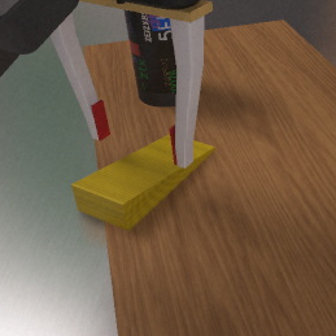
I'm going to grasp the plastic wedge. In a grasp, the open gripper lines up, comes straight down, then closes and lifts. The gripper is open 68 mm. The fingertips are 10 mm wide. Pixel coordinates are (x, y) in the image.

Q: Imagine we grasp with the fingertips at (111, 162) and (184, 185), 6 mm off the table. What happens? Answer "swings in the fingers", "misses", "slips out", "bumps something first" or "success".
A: success
